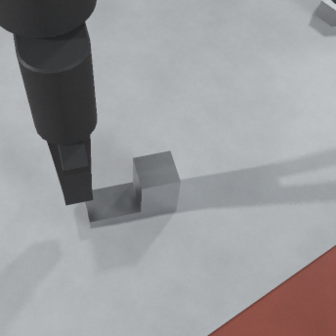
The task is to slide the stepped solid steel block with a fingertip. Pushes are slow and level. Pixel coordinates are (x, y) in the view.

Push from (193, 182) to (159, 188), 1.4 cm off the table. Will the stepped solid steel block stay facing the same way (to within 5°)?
Yes.

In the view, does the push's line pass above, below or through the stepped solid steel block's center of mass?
Through it

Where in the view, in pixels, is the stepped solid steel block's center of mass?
(144, 190)

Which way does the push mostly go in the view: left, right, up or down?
left
